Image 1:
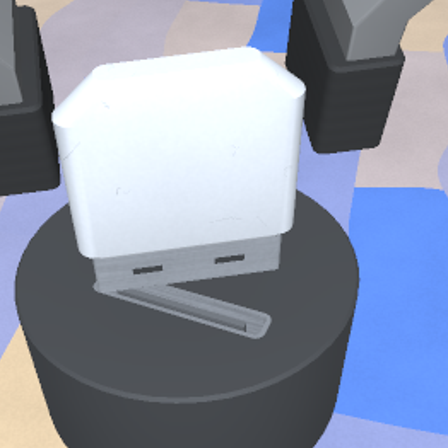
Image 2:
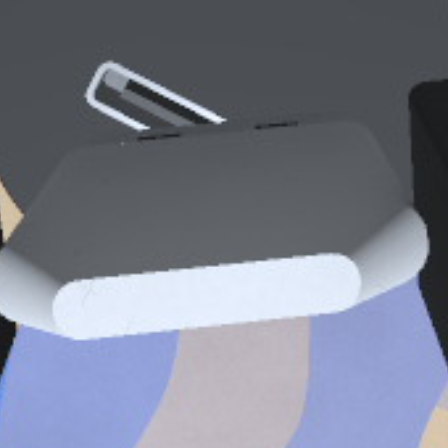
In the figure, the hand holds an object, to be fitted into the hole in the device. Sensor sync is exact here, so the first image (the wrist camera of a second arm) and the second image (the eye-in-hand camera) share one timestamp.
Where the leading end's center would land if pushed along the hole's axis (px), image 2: (221, 126)
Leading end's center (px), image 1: (187, 273)
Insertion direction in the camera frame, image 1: [0.07, 0.64, 0.77]
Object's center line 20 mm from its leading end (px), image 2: (215, 194)
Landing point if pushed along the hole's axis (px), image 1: (188, 296)
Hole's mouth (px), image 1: (179, 302)
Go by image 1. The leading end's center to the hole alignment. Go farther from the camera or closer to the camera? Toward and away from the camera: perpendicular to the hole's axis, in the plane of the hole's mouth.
Closer
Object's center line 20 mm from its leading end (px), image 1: (183, 187)
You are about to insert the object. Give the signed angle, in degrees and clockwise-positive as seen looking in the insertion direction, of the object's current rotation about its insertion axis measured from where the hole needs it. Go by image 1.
-33°
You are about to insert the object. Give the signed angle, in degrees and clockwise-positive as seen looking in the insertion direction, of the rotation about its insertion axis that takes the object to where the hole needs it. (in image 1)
+33°
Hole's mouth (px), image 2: (207, 137)
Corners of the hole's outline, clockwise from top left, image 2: (107, 66), (323, 177), (306, 208), (90, 97)
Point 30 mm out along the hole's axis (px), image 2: (195, 223)
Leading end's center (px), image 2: (220, 139)
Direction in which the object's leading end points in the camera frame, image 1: [0.07, 0.64, 0.77]
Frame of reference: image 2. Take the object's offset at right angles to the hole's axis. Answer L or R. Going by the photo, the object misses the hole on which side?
R
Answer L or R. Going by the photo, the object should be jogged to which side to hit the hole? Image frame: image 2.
L
